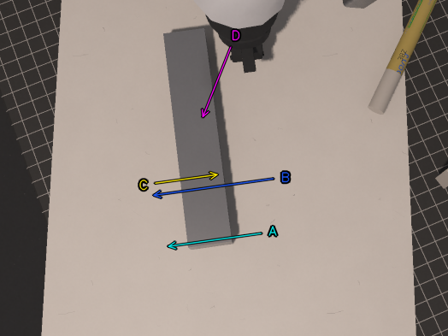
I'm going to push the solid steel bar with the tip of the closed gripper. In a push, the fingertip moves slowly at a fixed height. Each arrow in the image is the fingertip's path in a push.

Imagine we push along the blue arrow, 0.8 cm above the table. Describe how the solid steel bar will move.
It slides, and turns clockwise by about 40° (seen from above).
